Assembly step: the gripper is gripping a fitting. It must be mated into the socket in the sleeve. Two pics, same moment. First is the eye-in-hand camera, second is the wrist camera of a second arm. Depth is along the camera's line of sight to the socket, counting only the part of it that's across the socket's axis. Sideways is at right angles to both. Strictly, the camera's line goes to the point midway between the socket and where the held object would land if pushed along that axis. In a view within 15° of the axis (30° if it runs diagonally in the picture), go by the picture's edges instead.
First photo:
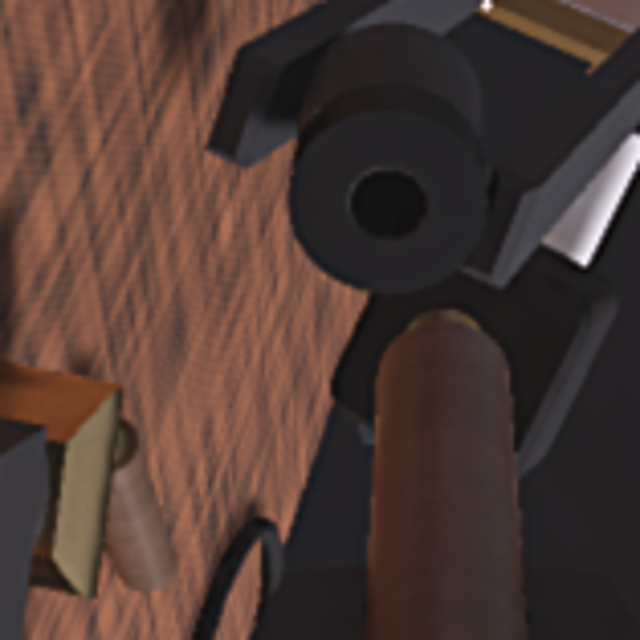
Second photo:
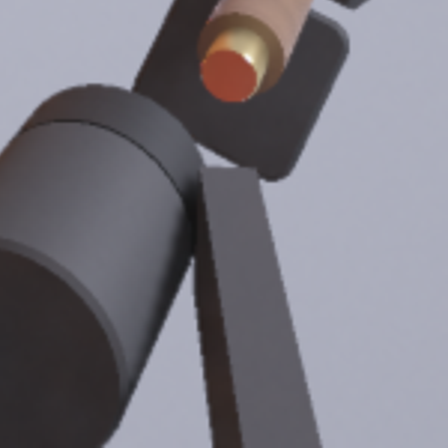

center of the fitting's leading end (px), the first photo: (443, 343)
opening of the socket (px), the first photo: (387, 204)
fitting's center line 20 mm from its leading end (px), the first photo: (444, 484)
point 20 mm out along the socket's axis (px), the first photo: (382, 307)
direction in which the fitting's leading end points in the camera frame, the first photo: [0.01, -0.42, 0.91]
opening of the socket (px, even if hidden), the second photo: (111, 180)
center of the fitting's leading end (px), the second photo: (229, 75)
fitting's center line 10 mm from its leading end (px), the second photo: (249, 37)
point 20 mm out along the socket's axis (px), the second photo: (172, 79)
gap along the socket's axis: 26.9 mm
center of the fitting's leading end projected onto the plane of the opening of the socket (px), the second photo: (159, 212)
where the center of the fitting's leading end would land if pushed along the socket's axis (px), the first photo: (441, 200)
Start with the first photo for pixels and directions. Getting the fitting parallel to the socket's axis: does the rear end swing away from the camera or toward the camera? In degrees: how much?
0°
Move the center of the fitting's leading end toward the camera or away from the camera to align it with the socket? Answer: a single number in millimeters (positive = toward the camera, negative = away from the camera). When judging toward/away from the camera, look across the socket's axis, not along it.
-0.5
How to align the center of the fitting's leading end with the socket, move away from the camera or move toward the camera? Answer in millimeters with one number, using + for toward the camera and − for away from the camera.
-0.5
